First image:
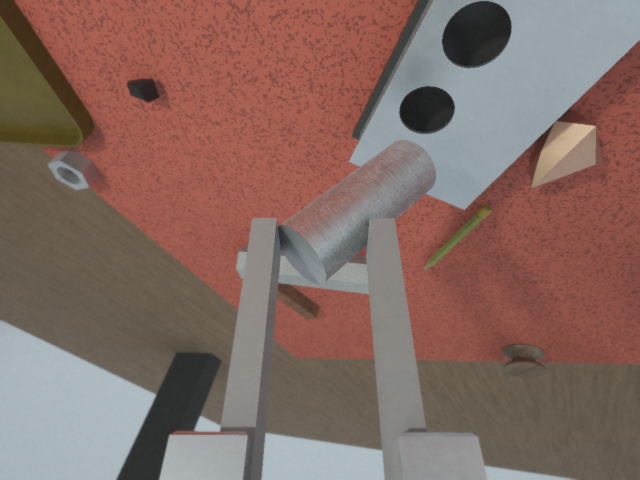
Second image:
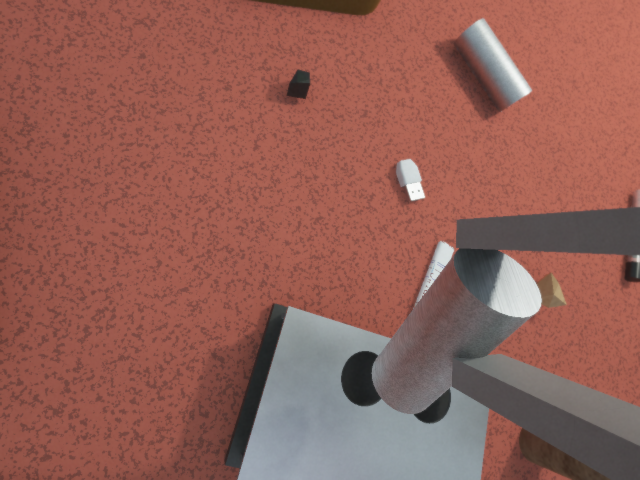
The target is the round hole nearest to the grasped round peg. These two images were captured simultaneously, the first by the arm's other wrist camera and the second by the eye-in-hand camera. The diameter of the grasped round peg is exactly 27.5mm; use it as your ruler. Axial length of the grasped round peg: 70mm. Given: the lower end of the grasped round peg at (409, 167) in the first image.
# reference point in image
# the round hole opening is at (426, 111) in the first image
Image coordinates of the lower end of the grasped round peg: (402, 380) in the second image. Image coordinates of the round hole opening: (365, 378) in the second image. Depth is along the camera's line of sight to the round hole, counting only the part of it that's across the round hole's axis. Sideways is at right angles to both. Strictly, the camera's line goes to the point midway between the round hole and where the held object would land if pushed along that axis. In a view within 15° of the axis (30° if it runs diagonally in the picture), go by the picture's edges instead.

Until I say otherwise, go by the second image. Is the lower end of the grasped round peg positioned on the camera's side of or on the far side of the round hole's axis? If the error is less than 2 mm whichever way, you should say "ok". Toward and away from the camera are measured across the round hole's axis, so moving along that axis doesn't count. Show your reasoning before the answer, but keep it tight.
The second image: tip at (402, 380), round hole at (365, 378)
The first image: tip at (409, 167), round hole at (426, 111)
Let g be the gap along the axis, d the offset away from the second image's camera, and s the offset downward in the second image
s ≈ -3.6 mm
In the second image it looks 15.1 mm out along the axis: 0.44 g + 0.9 d + 0.02 s = 15.1
In the first image it looks 24.5 mm out along the axis: 0.54 g - 0.76 d + 0.37 s = 24.5
Solving: g = 42.4 mm, d = -3.9 mm
So: Camera's side
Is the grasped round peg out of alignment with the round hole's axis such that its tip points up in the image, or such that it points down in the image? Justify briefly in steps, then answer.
Tip at (402, 380)
50 mm back along its center line: (463, 314)
If it were straight, that would be at (490, 403)
The difference has a component of 80.9 px up in the image
At about 3.23 px/mm, that's 80.9 / 3.23 = 25.0 mm
Its back end leans asin(25.0 / 50) = 30° that way, so its tip points down in the image
So: Down
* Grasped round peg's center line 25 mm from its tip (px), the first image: (375, 195)
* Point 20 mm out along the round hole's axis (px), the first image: (424, 134)
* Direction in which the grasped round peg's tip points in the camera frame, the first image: [0.70, -0.56, 0.44]
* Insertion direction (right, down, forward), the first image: [0.22, -0.77, 0.60]
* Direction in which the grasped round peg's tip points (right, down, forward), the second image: [-0.26, 0.69, 0.67]
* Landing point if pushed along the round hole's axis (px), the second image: (360, 369)
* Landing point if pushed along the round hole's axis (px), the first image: (416, 114)
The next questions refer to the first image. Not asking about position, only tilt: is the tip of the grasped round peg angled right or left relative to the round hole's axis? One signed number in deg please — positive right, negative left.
+32
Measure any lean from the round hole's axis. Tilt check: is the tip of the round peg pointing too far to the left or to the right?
right
